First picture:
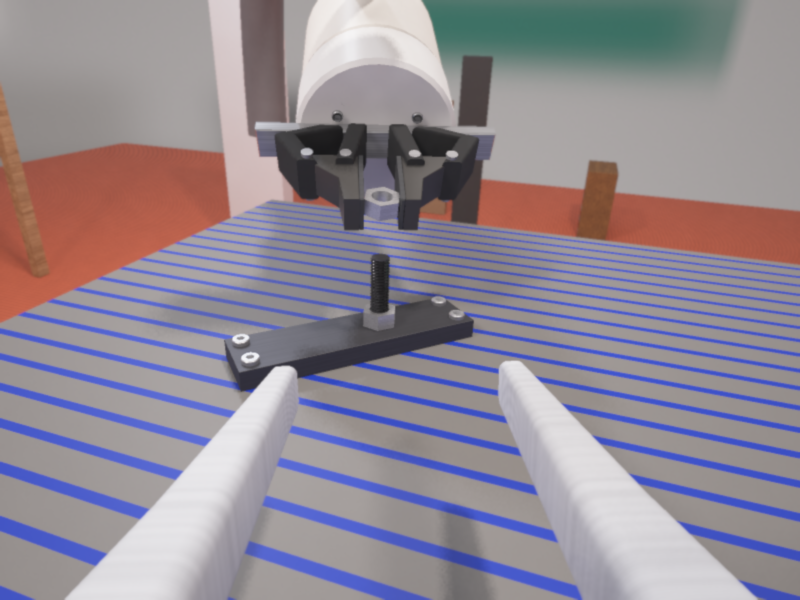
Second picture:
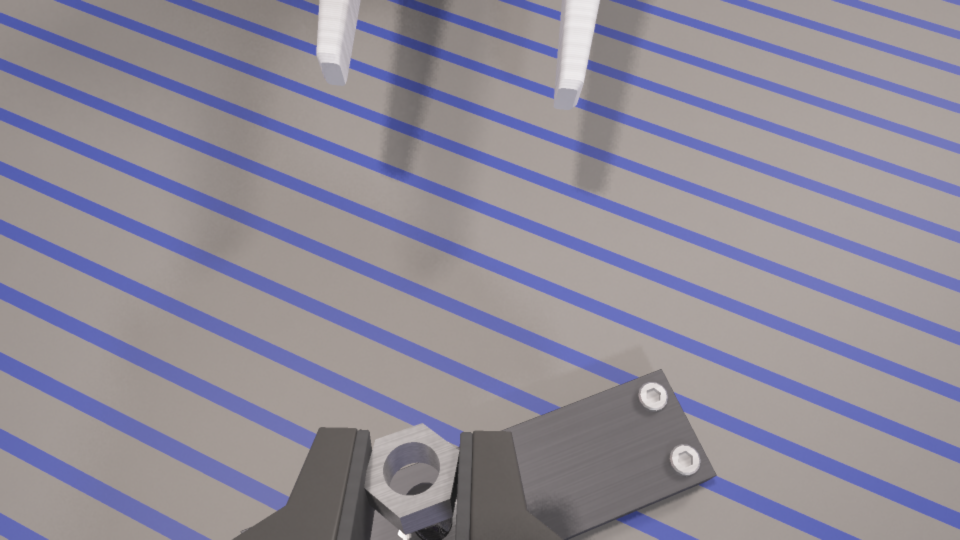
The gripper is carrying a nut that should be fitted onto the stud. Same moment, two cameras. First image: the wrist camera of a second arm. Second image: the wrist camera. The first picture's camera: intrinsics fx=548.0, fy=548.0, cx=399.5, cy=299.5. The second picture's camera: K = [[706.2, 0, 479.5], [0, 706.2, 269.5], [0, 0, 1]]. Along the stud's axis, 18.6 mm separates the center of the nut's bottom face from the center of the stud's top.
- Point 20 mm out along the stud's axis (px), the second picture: (415, 486)
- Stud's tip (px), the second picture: (424, 505)
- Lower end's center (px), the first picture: (381, 211)
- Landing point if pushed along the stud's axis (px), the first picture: (380, 256)
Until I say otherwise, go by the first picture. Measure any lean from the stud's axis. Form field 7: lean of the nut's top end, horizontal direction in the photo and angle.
Right, 3.3°
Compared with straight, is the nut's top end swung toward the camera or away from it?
The top end is swung toward the camera.
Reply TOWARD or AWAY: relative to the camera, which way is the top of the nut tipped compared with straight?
TOWARD
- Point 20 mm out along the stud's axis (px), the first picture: (381, 208)
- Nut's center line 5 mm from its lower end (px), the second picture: (412, 473)
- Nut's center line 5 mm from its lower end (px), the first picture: (382, 200)
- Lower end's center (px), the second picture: (416, 488)
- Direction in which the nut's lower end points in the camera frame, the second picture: [0.03, 0.66, 0.75]
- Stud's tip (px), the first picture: (380, 256)
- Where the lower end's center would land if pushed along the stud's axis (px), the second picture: (424, 504)
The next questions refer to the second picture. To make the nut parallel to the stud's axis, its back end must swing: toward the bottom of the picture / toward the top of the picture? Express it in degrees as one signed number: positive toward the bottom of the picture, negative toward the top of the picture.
15.2
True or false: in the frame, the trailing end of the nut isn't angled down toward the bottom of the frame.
True
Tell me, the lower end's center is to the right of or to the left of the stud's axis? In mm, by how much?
0 mm
